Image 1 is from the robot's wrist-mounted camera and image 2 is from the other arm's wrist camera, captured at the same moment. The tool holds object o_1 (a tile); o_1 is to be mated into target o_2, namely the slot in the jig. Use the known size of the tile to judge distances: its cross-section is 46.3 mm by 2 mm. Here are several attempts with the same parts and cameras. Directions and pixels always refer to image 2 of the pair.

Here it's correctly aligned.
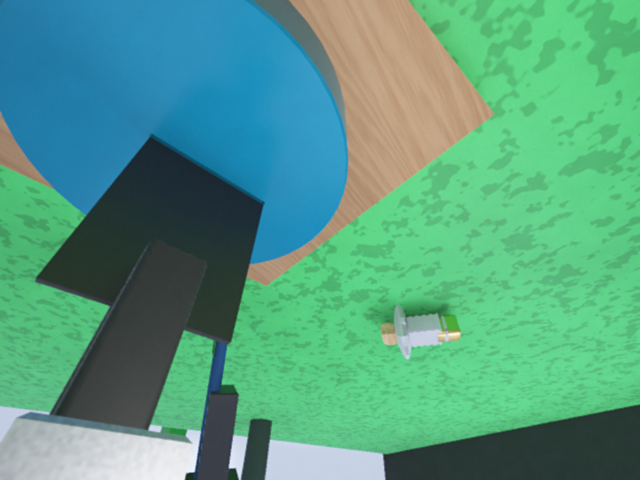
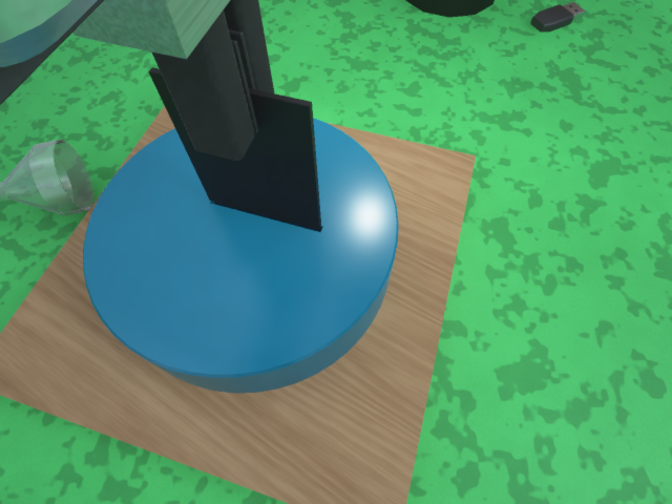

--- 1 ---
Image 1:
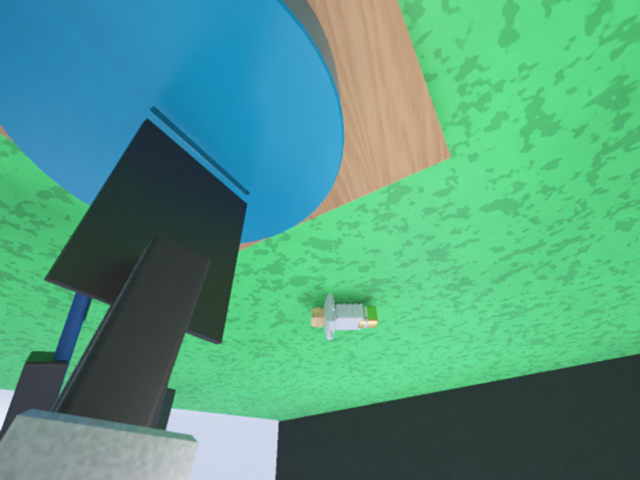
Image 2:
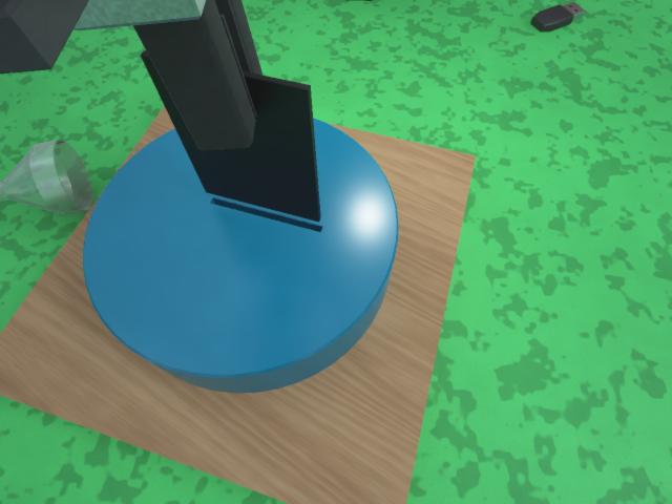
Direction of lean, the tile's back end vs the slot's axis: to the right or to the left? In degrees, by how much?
0.0 degrees

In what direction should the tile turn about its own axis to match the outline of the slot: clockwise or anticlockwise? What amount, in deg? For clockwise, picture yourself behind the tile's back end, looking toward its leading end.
0.0 degrees
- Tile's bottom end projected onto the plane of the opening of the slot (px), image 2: (265, 214)
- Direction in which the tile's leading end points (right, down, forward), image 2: [0.01, 0.48, 0.88]

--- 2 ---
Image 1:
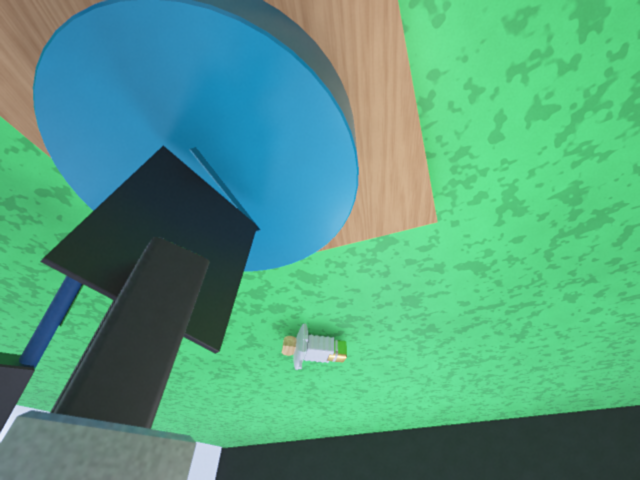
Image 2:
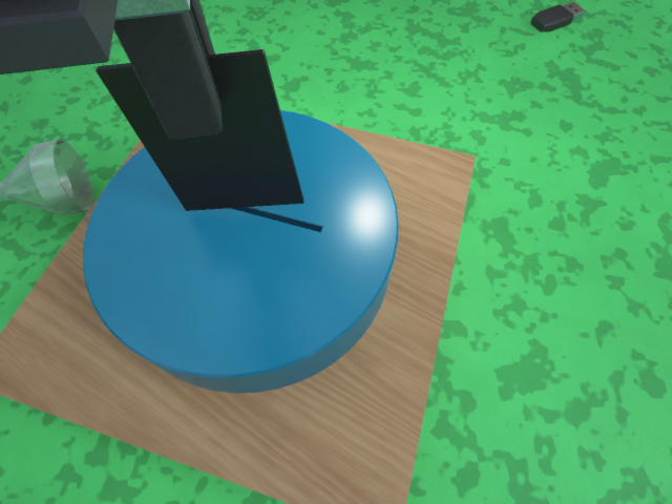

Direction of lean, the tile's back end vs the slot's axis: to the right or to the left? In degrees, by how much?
Left, 3.6 degrees

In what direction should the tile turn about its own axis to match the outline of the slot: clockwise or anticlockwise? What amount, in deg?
Clockwise, 17.1 degrees
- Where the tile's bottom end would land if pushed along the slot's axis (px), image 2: (246, 212)
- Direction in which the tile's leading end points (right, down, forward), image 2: [0.11, 0.56, 0.82]
